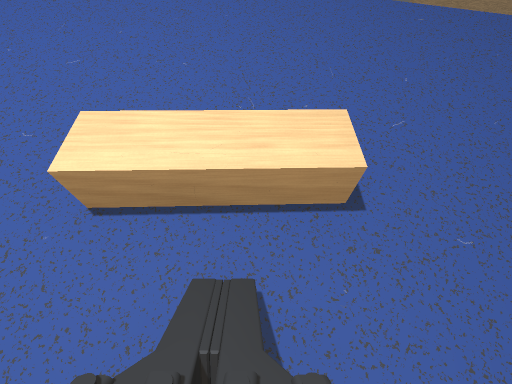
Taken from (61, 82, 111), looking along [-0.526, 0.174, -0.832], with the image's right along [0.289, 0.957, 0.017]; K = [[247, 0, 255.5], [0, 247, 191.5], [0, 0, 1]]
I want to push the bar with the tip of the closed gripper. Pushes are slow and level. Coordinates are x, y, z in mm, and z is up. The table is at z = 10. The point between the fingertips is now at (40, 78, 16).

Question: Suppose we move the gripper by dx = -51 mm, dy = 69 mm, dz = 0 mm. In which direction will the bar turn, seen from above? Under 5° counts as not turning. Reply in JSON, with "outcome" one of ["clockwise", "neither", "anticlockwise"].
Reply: {"outcome": "anticlockwise"}

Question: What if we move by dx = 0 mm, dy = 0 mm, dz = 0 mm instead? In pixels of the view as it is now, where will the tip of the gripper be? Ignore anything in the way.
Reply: (224, 297)

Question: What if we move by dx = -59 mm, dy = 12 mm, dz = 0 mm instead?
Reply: (221, 167)

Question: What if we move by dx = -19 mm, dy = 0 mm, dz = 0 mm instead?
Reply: (213, 248)

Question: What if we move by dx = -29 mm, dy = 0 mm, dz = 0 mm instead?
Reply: (208, 225)
